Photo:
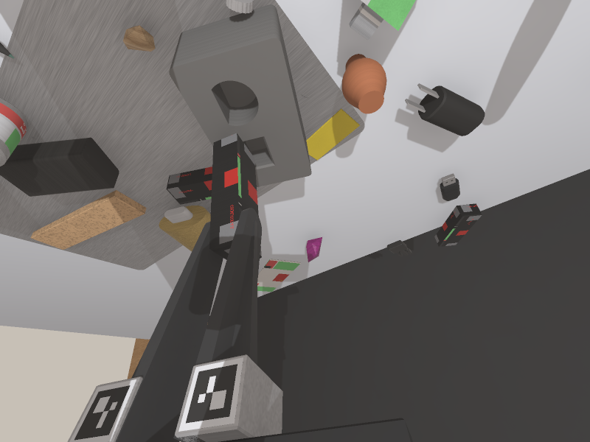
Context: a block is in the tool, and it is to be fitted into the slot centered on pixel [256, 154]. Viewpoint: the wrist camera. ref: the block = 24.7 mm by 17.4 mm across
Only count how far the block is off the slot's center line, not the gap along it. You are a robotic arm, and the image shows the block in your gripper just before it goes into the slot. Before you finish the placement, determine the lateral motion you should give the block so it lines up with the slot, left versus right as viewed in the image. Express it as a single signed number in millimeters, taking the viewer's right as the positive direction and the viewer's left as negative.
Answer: +15 mm
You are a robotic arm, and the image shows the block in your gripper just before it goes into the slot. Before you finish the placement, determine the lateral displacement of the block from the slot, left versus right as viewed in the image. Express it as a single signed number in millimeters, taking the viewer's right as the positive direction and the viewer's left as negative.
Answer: -15 mm
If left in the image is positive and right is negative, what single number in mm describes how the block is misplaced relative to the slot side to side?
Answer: +15 mm
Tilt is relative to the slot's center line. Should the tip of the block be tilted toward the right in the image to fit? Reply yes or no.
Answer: yes
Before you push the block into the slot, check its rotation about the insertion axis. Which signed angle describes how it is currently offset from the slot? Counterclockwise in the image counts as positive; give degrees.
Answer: +7.9°
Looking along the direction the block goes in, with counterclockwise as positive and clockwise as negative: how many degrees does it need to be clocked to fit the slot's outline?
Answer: -7.9°
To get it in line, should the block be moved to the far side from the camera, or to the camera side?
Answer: To the far side from the camera, 6 mm.
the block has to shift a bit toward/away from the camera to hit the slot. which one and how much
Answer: away, 6 mm
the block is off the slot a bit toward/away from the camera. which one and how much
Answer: toward, 6 mm
